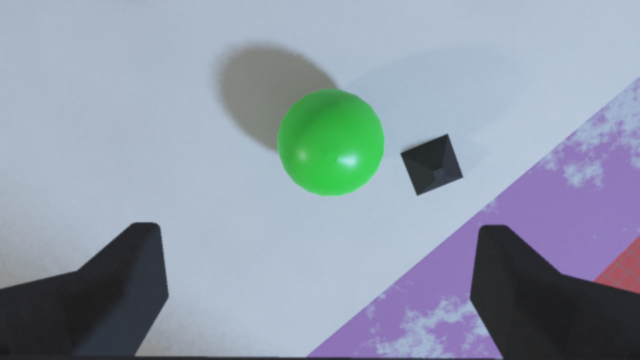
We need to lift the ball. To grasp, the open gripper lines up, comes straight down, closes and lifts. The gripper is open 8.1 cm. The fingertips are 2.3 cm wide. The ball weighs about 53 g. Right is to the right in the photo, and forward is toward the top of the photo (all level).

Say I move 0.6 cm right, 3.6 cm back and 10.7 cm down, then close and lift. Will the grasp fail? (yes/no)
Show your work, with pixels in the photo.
Open fingertips: (253, 219) and (408, 220)
Their height above the table: 4.0 cm
Way in: clear.
Between the pads: nothing. They close 0.2 cm to the side of it.
Answer: yes

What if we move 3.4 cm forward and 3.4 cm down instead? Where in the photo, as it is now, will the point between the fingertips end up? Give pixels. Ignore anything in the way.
(319, 112)

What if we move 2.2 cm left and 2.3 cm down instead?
(248, 226)

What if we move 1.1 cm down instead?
(319, 244)

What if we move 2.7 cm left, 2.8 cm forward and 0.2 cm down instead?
(208, 159)

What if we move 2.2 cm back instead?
(319, 334)

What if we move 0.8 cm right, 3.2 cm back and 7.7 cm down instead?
(337, 240)
